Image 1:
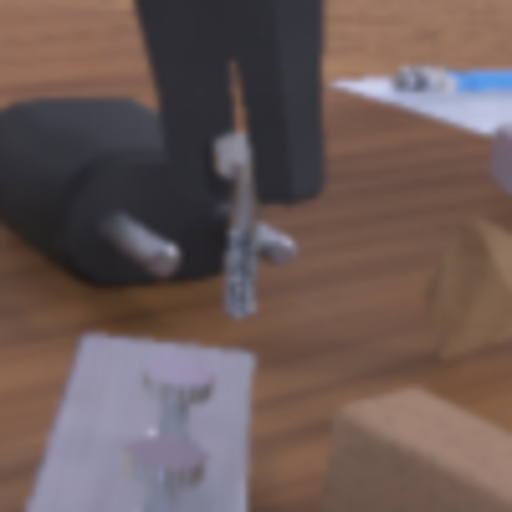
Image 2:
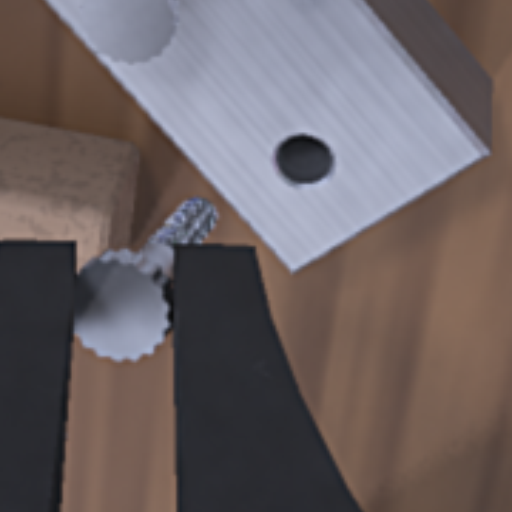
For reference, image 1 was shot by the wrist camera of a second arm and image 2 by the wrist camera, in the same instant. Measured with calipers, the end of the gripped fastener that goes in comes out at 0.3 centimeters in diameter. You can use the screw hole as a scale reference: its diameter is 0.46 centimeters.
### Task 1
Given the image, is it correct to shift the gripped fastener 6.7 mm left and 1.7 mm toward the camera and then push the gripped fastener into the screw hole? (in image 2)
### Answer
No. That move goes the wrong way. Swing the gripped fastener's back end 9° right and 10° away from the camera, pivoting on its tip. Move the gripped fastener 6.7 mm right and 1.7 mm toward the camera. Then push it straight in.

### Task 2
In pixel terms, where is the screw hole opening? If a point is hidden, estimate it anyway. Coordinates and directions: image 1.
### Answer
(182, 369)

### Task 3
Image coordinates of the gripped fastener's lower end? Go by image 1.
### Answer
(238, 310)

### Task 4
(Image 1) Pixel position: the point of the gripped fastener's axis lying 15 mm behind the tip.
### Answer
(247, 187)

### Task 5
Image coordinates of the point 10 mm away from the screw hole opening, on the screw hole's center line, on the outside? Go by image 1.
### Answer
(191, 284)

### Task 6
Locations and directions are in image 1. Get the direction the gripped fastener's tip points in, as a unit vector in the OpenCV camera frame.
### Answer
[0.00, 0.81, 0.58]

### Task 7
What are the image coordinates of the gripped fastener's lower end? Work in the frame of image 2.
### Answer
(199, 214)

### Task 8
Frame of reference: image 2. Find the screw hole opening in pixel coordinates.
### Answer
(303, 161)

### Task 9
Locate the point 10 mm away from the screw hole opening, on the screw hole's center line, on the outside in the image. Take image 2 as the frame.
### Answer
(289, 226)

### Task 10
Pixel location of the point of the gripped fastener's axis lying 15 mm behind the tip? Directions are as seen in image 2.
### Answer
(137, 285)

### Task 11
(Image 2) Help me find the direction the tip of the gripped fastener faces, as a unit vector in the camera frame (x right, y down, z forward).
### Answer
[0.30, -0.29, 0.91]

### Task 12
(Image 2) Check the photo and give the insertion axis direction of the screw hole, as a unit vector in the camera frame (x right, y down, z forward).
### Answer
[0.19, -0.48, 0.86]

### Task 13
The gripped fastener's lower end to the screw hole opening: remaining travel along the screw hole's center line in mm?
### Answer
9.2 mm

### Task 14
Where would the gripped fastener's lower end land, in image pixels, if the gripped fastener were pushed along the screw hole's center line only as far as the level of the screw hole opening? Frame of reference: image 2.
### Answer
(218, 157)

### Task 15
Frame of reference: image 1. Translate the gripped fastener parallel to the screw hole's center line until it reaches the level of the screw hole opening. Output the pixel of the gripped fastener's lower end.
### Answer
(229, 389)
